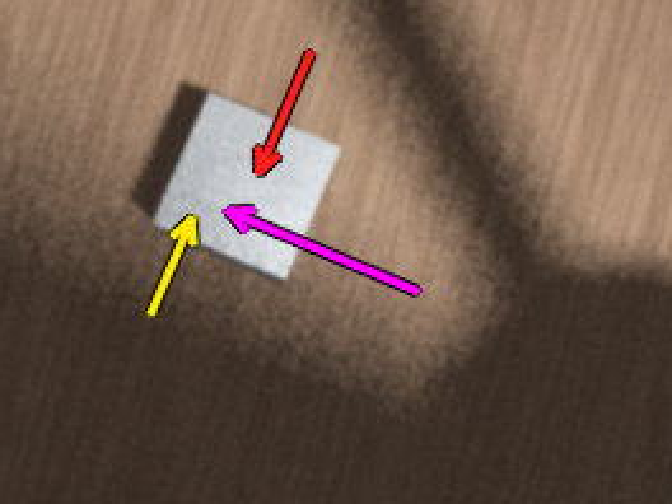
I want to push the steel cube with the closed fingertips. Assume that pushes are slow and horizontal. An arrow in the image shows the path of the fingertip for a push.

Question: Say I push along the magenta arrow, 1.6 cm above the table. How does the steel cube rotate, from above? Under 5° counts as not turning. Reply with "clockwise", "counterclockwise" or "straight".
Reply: clockwise
